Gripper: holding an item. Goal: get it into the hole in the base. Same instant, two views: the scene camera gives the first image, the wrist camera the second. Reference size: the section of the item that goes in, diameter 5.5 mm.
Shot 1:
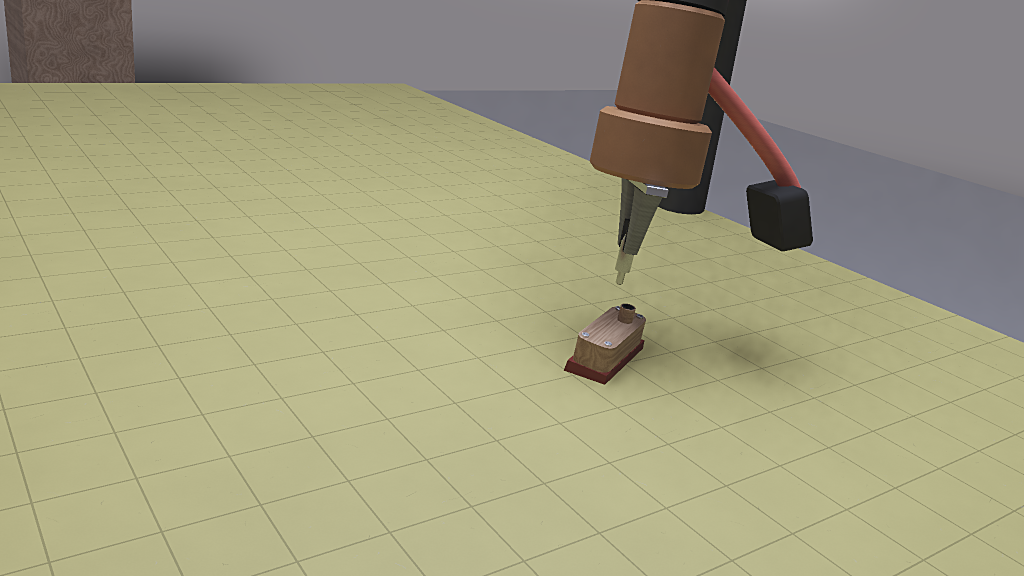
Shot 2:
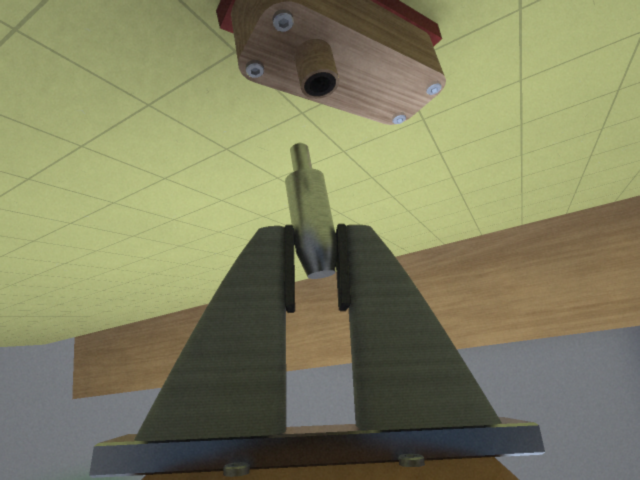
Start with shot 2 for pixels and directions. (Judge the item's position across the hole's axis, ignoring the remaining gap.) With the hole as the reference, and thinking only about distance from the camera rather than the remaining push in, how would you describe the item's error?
Further from the camera than the target
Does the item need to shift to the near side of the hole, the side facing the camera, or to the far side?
near
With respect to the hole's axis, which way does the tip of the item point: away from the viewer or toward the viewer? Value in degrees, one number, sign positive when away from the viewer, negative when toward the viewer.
1
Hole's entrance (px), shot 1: (628, 306)
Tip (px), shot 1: (618, 283)
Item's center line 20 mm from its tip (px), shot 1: (625, 258)
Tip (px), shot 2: (298, 146)
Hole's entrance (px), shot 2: (320, 84)
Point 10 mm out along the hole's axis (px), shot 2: (326, 113)
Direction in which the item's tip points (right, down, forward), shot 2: [-0.17, -0.93, 0.34]
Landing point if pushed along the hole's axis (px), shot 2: (291, 109)
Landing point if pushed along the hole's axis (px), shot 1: (614, 300)
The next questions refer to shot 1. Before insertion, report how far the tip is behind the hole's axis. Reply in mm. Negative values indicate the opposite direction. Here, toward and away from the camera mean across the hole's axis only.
6
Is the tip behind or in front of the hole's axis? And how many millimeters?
Behind, 6 mm
